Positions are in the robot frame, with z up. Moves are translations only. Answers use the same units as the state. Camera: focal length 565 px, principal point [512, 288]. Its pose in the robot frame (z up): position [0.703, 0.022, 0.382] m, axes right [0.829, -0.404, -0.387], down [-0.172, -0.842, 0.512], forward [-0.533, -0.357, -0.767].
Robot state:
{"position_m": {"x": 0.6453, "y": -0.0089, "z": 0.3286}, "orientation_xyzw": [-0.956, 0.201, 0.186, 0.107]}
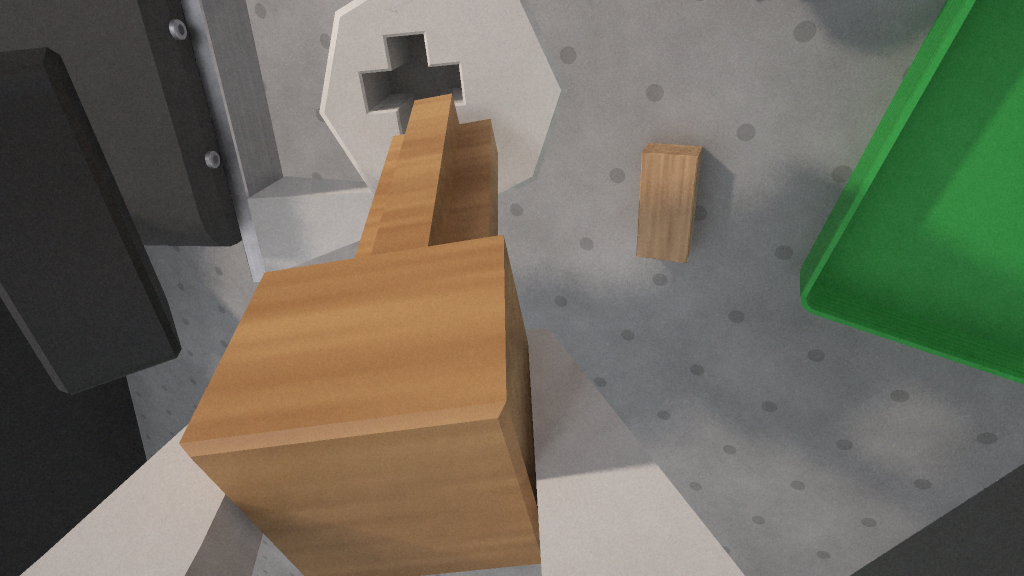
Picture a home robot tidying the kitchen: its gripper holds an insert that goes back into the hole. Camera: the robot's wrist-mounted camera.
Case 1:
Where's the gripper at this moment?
{"x": 0.6453, "y": -0.0089, "z": 0.3286}

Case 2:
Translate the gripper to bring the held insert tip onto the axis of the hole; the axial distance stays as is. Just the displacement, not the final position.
{"x": -0.0024, "y": 0.0135, "z": 0.0020}
